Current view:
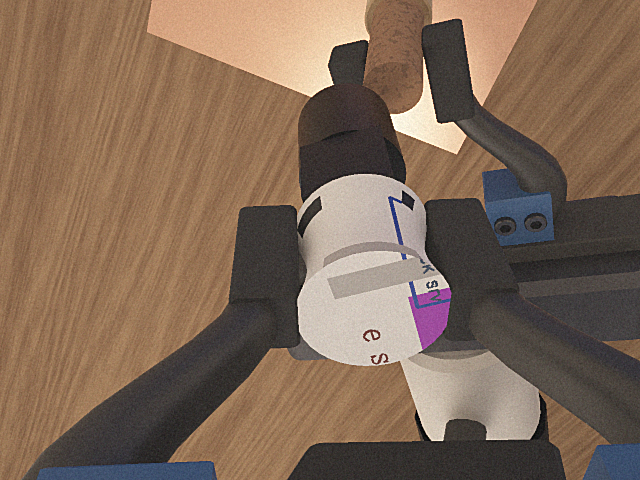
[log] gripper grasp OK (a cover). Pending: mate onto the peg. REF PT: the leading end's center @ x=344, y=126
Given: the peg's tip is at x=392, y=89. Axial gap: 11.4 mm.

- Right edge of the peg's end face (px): x=422, y=92
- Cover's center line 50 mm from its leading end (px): x=368, y=279
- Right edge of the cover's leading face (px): x=390, y=128
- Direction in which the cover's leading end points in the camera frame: [-0.03, -0.60, 0.80]
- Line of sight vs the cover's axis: 27°
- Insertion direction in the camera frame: [0.13, -0.70, 0.70]
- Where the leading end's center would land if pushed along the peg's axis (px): x=349, y=97
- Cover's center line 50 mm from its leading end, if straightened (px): x=313, y=311
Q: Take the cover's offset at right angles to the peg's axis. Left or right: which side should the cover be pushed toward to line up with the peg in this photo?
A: right
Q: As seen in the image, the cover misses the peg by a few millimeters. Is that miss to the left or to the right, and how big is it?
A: To the left, 9.4 mm
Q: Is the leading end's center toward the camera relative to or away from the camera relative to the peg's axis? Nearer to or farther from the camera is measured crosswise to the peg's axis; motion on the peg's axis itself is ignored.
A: Away
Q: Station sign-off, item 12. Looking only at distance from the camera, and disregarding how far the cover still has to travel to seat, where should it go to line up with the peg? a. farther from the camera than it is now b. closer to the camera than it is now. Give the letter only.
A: b
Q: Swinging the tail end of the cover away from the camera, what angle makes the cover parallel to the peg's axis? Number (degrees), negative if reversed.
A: 9
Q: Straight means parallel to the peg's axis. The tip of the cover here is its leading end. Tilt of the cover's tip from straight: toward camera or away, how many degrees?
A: Away, 9°
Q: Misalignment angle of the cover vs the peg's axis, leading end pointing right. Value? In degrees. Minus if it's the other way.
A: -9
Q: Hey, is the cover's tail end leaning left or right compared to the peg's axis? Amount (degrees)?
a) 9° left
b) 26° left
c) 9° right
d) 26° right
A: c
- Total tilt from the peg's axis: 13°
